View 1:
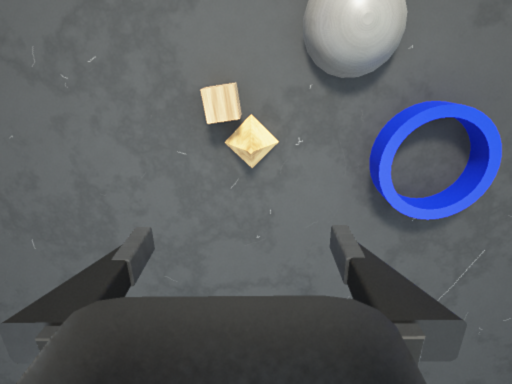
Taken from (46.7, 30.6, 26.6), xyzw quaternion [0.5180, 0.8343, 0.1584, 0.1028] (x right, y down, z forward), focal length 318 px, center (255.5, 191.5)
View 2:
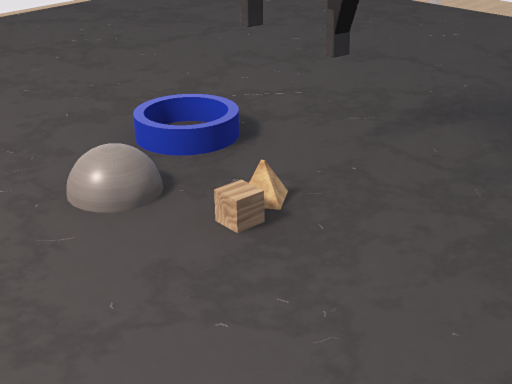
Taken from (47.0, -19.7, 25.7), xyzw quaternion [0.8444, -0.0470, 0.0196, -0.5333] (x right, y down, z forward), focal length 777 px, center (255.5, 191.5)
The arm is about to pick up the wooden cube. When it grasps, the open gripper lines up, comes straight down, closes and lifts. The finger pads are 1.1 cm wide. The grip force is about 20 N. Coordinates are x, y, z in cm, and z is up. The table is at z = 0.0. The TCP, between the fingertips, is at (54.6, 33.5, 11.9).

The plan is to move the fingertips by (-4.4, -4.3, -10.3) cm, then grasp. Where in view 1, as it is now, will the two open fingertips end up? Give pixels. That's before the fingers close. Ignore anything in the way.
(160, 102) and (283, 101)

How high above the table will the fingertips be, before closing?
1.6 cm

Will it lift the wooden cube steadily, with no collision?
Yes

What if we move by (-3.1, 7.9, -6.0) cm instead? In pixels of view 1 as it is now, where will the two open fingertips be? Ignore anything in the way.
(299, 204) and (430, 203)

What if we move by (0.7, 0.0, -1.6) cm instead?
(157, 234) and (317, 233)

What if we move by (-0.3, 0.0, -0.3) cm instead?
(157, 230) and (332, 228)

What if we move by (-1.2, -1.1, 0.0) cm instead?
(140, 211) and (322, 209)
